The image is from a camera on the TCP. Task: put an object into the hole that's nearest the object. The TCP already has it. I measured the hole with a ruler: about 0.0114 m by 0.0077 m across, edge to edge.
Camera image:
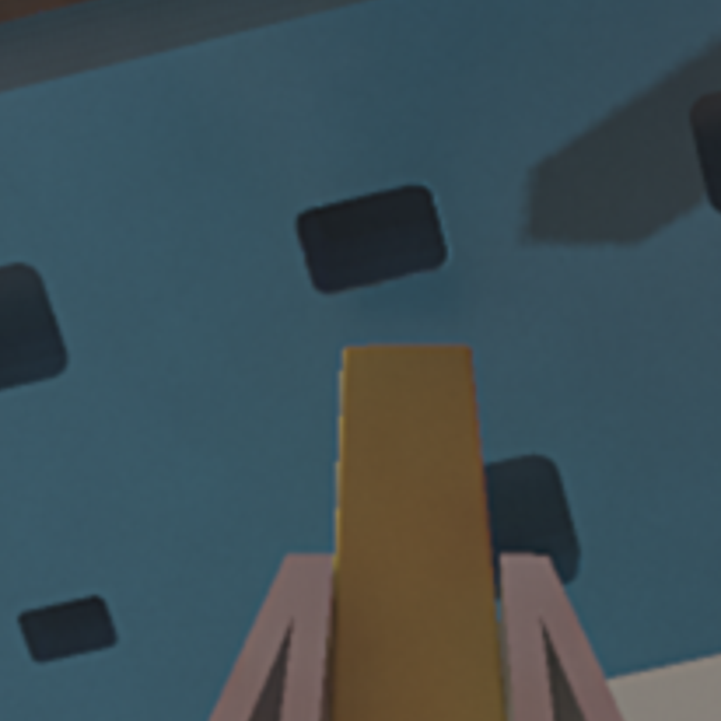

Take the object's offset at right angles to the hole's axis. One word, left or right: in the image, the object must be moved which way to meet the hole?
left
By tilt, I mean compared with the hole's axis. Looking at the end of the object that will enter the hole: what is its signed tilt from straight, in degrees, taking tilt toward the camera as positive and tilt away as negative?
3°
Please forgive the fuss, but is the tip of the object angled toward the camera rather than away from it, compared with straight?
Yes
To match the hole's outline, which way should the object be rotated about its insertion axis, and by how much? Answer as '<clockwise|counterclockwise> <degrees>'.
counterclockwise 15
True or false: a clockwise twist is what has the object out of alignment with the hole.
True
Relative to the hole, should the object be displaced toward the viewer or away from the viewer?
Toward the viewer
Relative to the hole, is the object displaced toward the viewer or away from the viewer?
Away from the viewer
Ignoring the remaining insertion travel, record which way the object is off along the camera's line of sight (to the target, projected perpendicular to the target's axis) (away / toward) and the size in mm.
Away, 8.0 mm
